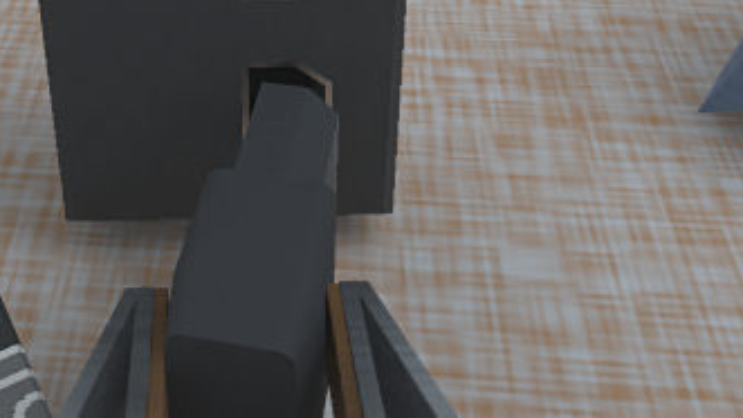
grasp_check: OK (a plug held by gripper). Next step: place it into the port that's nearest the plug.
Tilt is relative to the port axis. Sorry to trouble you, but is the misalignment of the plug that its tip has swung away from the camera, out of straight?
Yes

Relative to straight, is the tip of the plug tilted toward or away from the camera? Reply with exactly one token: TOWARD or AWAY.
AWAY

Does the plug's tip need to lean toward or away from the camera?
It needs to lean toward the camera.

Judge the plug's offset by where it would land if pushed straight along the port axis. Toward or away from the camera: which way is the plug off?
Toward the camera

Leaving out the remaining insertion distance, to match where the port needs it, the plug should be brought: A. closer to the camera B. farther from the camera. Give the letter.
B

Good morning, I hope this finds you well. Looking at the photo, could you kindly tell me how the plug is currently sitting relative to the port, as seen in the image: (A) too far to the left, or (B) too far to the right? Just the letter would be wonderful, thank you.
B

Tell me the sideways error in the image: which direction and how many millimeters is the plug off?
Right, 1 mm

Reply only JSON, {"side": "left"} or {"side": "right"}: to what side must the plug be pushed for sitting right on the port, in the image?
{"side": "left"}

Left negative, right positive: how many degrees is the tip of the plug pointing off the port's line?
13°
